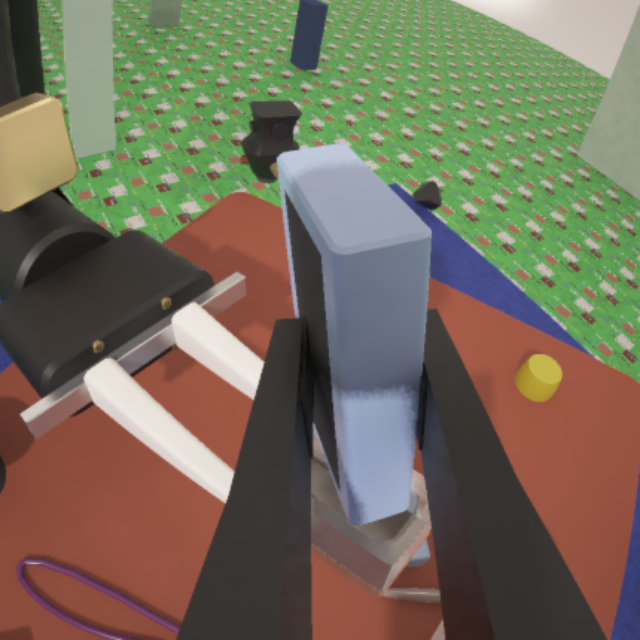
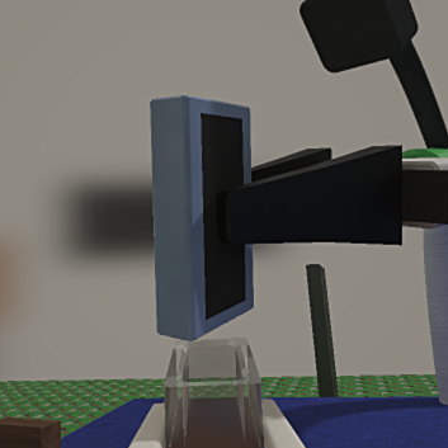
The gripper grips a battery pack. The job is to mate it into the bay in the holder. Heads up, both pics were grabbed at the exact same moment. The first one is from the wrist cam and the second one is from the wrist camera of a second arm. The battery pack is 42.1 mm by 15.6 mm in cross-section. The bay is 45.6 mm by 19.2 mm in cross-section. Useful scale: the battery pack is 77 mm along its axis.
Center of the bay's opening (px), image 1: [342, 475]
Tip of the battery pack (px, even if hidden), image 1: [354, 456]
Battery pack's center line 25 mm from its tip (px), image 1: [351, 393]
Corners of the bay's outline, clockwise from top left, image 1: [261, 453], [303, 414], [426, 495], [388, 543]
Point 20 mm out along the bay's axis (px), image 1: [347, 436]
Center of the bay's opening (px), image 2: [211, 358]
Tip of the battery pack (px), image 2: [208, 320]
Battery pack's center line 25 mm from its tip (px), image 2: [207, 251]
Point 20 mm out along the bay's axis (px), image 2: [209, 300]
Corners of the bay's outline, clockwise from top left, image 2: [187, 342], [235, 340], [244, 378], [181, 380]
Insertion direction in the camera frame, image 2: [0.03, 1.00, -0.06]
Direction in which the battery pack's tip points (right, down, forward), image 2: [0.02, 1.00, 0.06]
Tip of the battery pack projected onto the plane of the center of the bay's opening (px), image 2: [210, 355]
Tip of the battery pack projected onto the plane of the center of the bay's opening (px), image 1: [351, 479]
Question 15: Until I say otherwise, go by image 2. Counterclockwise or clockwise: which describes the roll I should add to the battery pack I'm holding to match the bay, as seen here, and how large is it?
Counterclockwise, 35°.
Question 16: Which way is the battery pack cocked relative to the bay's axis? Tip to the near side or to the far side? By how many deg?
7 deg to the far side
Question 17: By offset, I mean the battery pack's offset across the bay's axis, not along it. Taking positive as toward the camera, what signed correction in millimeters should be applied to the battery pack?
+2.7 mm
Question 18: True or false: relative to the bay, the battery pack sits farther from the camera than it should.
True
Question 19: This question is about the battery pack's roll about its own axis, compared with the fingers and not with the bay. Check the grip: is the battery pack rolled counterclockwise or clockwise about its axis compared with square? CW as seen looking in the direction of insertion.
Counterclockwise
